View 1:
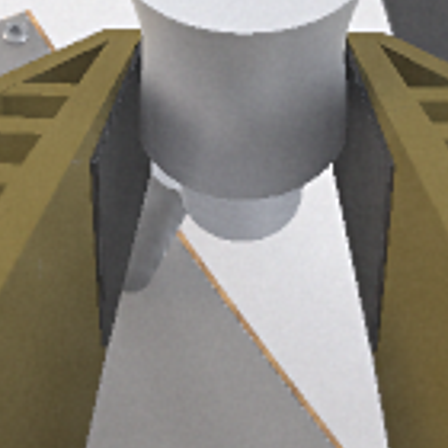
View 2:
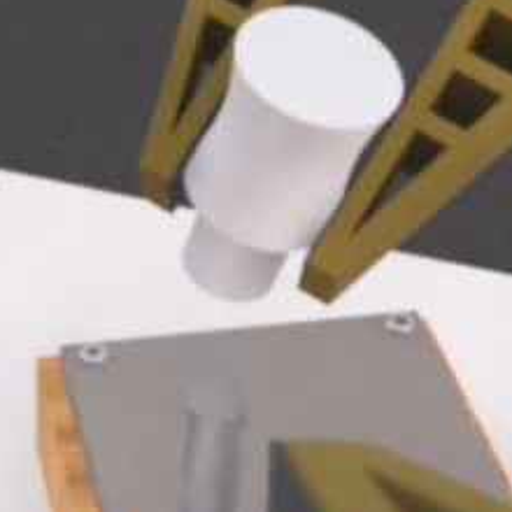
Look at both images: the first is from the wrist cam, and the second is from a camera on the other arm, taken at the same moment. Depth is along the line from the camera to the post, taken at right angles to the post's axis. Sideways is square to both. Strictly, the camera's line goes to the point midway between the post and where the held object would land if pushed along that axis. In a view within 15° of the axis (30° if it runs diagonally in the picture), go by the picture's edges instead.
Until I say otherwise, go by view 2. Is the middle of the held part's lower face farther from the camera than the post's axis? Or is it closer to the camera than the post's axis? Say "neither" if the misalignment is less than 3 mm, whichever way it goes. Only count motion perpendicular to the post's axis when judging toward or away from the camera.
farther
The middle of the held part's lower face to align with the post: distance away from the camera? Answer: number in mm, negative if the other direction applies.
-13.1
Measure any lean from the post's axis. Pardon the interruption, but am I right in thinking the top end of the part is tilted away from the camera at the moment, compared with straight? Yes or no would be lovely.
No
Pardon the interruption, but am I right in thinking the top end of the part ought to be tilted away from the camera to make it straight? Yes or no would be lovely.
Yes
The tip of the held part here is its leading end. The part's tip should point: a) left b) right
b
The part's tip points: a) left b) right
a
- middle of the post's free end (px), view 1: [179, 162]
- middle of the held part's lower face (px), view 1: [241, 190]
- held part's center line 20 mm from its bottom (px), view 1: [243, 90]
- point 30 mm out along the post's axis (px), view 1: [236, 39]
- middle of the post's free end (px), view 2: [217, 400]
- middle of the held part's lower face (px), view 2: [228, 266]
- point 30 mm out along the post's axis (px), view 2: [231, 243]
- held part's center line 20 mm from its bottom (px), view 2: [268, 177]
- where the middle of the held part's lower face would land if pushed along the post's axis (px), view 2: [221, 345]
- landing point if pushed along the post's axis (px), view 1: [209, 242]
